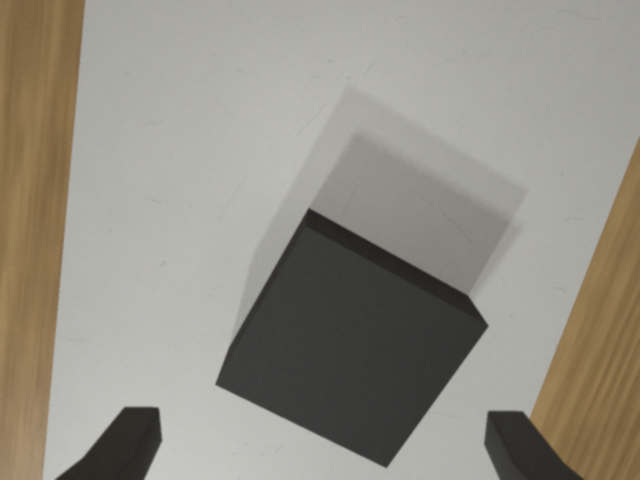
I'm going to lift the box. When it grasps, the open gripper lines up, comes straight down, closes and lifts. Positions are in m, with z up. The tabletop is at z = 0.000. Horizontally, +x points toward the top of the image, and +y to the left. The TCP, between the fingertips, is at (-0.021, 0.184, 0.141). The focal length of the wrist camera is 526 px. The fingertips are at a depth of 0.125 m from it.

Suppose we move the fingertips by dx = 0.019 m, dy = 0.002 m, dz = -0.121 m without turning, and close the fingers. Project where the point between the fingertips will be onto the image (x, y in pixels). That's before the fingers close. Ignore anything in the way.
(319, 222)

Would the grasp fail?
Yes.

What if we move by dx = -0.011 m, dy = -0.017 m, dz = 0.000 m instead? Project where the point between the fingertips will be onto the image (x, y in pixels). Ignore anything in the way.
(391, 466)

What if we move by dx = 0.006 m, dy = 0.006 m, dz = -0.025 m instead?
(303, 352)
